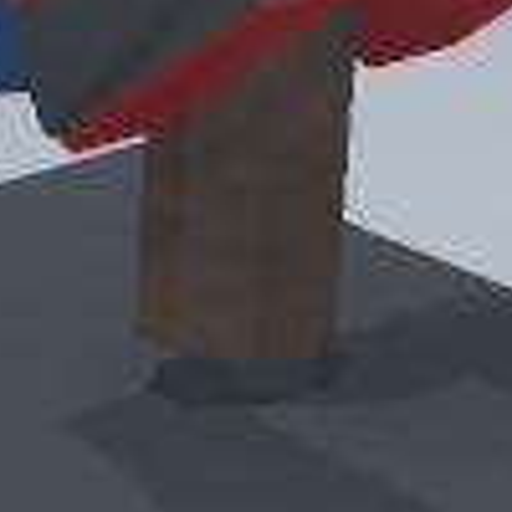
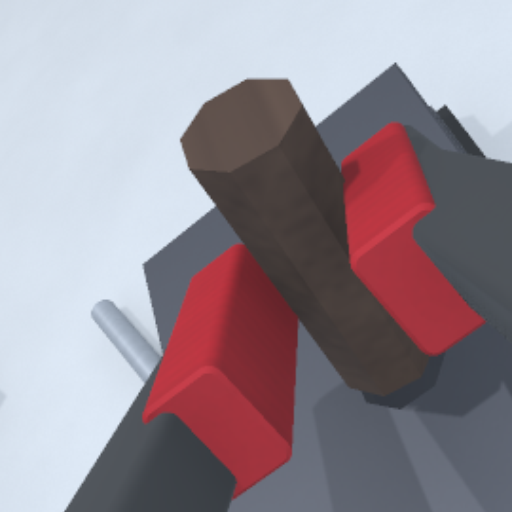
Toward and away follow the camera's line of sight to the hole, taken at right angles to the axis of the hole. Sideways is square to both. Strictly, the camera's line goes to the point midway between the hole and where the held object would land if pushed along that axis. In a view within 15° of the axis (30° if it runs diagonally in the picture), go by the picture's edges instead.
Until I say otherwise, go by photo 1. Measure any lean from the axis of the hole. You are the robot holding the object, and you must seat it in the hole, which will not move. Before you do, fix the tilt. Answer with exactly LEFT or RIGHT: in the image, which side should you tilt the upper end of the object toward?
LEFT
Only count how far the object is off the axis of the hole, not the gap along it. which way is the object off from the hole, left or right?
left
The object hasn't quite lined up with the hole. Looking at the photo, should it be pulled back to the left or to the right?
It should be pulled back to the right.
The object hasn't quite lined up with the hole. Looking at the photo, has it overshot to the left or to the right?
It has overshot to the left.
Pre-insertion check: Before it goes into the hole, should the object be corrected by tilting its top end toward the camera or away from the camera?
Its top end should be tilted 6.8° toward the camera.
